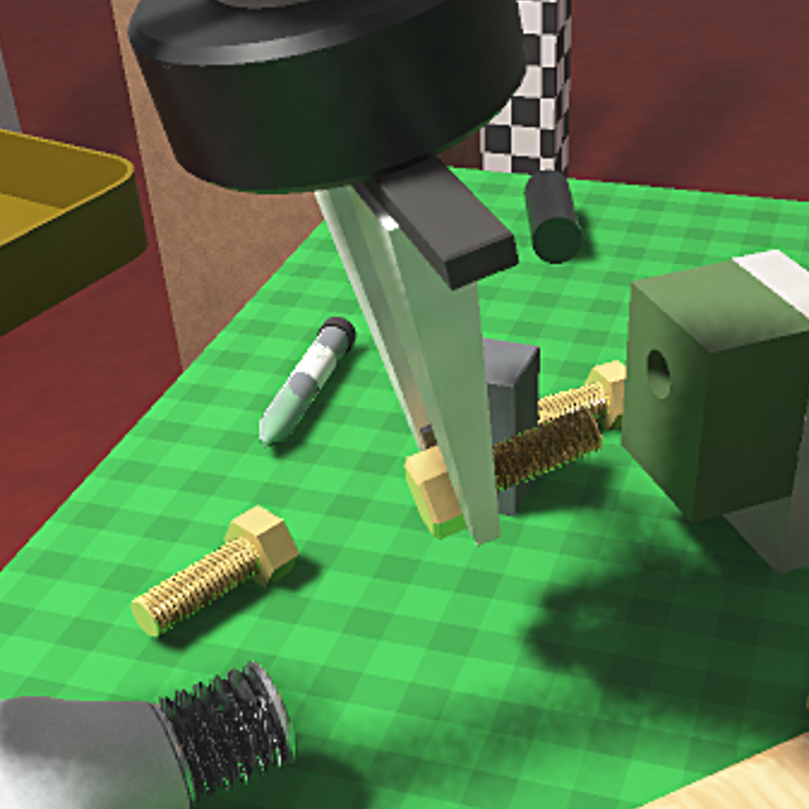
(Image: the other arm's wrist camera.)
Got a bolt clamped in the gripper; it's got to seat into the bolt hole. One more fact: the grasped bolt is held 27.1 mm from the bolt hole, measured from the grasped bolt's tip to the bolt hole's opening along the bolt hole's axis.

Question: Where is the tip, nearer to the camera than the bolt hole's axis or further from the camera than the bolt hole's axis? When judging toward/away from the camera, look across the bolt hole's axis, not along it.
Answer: Nearer
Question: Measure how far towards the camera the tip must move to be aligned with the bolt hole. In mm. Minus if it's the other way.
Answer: -13.5
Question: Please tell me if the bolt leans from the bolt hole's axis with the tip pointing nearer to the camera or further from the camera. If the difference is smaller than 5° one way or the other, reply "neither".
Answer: Nearer
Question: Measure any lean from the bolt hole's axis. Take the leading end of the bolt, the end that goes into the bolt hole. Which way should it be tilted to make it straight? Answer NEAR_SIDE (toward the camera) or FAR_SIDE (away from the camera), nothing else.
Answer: FAR_SIDE
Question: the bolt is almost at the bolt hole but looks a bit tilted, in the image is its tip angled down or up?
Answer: its tip is angled up.
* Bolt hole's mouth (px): (658, 374)
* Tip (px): (592, 427)
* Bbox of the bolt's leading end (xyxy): [582, 406, 603, 449]
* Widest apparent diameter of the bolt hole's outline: 50 px
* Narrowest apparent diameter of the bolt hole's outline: 22 px
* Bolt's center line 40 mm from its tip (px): (445, 490)
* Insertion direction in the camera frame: [0.92, -0.26, 0.28]
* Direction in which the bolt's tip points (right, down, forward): [0.91, -0.40, 0.15]
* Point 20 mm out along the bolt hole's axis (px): (589, 390)
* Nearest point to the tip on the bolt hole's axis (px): (564, 396)
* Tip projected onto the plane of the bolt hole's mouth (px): (689, 404)
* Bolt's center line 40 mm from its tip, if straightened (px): (441, 464)
